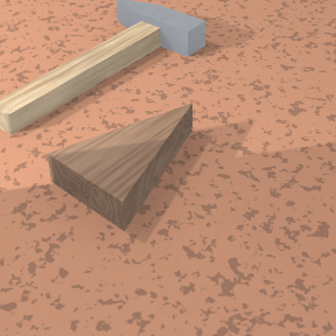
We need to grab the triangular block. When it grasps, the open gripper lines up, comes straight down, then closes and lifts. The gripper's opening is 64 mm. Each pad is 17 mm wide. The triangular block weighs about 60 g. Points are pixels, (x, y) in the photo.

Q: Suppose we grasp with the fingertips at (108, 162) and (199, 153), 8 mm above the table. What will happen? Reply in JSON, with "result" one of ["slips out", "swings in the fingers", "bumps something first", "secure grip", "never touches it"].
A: {"result": "bumps something first"}
